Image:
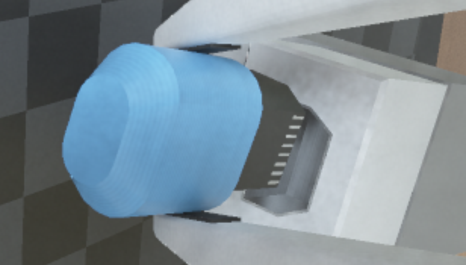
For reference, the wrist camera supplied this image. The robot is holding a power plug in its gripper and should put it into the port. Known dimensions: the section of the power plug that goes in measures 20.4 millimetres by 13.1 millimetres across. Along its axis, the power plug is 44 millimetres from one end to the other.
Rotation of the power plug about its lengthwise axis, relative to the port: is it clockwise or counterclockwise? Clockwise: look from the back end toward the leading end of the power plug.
clockwise
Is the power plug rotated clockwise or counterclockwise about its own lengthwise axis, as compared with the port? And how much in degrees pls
4 degrees clockwise
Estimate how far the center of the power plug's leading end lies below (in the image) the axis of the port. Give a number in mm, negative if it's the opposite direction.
-4.6
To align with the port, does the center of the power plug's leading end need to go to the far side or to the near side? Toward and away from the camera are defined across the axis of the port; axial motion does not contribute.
far side
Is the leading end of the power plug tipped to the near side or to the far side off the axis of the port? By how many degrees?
0 degrees
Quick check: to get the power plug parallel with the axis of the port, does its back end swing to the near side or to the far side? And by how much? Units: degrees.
0 degrees
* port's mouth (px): (287, 160)
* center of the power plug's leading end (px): (262, 135)
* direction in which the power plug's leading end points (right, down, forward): [0.64, 0.02, 0.77]
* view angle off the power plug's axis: 32 degrees
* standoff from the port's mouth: 10.8 mm
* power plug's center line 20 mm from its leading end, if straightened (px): (196, 135)
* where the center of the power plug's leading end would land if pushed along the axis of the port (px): (293, 135)
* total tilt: 1 degree
